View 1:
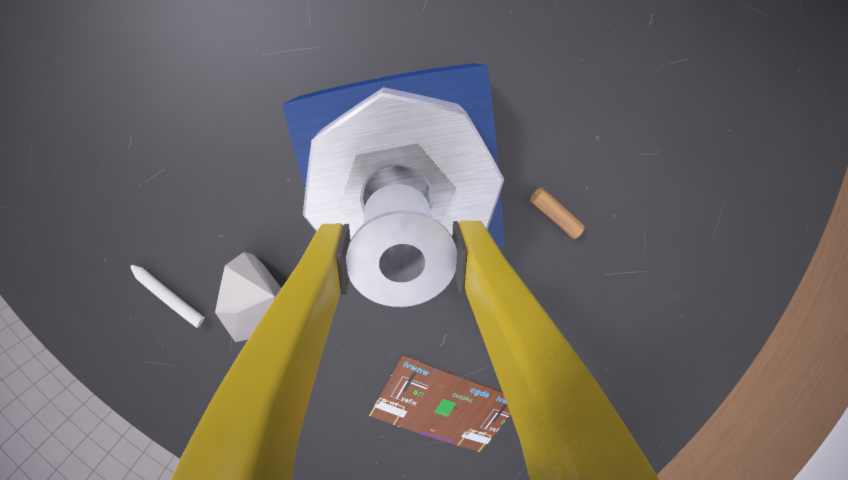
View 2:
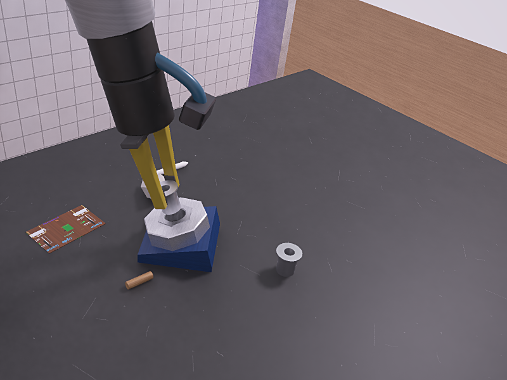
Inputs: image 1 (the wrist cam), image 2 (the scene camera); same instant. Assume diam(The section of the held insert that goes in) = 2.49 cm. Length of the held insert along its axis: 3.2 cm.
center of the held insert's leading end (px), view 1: (397, 215)
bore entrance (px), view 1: (396, 199)
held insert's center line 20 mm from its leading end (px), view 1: (399, 242)
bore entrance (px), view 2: (175, 214)
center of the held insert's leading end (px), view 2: (171, 208)
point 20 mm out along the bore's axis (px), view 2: (171, 202)
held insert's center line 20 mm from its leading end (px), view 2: (167, 196)
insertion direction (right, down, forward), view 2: [0.14, 0.81, 0.57]
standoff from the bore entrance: 10.0 mm
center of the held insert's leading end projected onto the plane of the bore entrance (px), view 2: (173, 214)
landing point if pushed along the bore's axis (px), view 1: (397, 204)
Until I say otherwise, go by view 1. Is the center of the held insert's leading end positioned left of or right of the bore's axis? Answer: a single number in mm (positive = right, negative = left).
0.1
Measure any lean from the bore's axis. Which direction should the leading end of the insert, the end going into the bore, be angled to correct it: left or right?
right
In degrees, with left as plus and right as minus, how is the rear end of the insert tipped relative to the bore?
-3°
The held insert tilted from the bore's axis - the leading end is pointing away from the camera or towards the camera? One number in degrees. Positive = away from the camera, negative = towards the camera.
-2
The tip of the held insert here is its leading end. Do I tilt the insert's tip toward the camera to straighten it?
No.
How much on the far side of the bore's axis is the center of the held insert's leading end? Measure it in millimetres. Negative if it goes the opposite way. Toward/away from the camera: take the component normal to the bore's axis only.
2.2
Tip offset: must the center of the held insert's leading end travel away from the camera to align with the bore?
no
